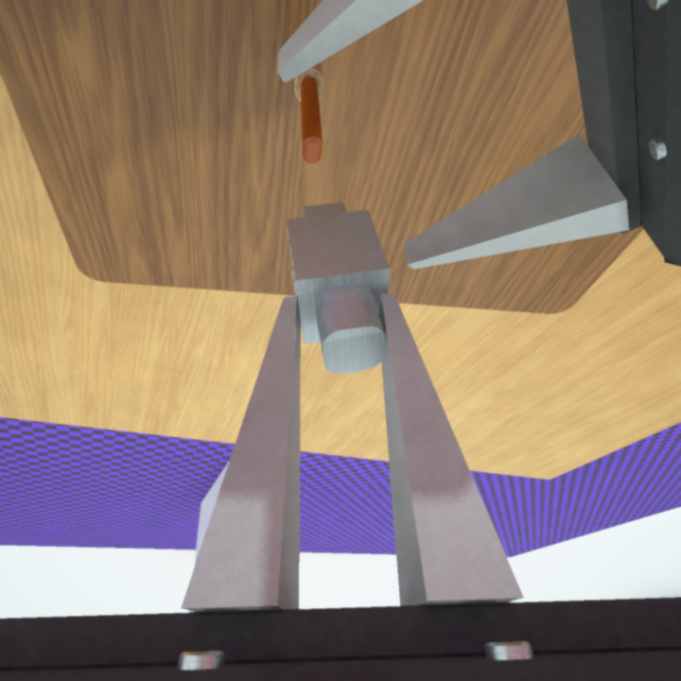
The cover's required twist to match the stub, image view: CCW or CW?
CW
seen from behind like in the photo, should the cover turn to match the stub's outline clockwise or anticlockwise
clockwise
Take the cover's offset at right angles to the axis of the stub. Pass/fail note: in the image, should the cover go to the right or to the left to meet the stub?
To the left
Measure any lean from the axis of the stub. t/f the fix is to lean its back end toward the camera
false
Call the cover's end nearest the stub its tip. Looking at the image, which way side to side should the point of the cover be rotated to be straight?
Right
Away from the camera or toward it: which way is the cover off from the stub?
toward
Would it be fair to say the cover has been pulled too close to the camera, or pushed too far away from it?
pulled
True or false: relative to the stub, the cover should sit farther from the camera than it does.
True
